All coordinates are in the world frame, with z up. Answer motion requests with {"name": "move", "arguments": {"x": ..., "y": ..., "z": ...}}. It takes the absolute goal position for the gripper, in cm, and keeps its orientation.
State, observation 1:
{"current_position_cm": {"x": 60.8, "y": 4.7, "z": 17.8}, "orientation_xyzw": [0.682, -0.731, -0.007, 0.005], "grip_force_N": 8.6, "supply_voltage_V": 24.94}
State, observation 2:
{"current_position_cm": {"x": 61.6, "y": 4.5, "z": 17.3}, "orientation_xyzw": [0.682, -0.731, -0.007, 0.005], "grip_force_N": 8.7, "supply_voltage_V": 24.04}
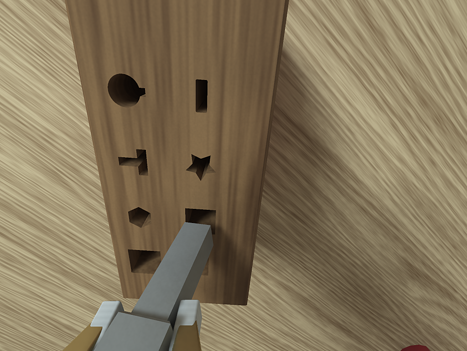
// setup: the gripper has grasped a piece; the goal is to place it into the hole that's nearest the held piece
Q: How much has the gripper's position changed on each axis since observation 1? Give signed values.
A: {"x": 0.8, "y": -0.2, "z": -0.5}

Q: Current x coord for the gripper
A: 61.6 cm

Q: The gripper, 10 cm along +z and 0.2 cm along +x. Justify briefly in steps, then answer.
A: Now at {"x": 61.6, "y": 4.5, "z": 17.3}
Move by {"x": 0.2, "y": 0.0, "z": 10.0}
x: 61.6 + 0.2 = 61.8
y: 4.5 + 0.0 = 4.5
z: 17.3 + 10.0 = 27.3
Final answer: {"name": "move", "arguments": {"x": 61.8, "y": 4.5, "z": 27.3}}
